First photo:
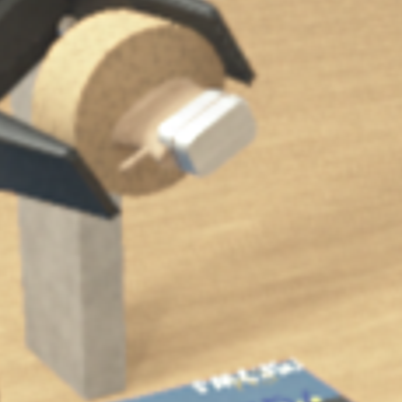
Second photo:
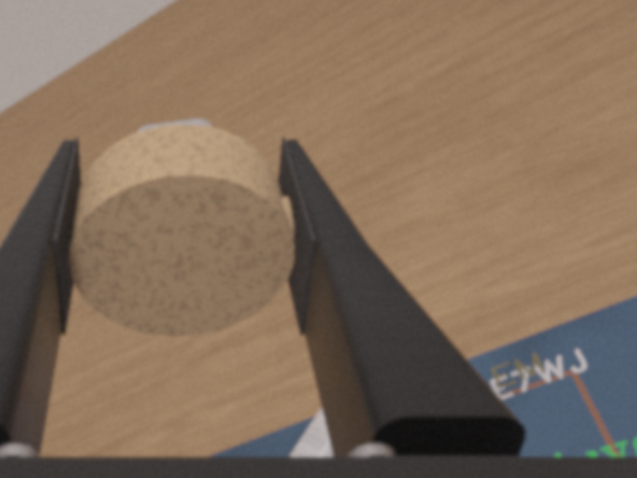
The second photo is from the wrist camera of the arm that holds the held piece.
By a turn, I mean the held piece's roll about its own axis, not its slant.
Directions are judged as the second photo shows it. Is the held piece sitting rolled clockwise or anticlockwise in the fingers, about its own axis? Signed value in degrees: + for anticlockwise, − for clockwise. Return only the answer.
+8
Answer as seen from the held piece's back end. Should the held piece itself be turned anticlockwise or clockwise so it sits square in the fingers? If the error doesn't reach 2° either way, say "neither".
clockwise
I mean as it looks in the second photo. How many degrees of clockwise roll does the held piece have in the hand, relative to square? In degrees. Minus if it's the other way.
-8
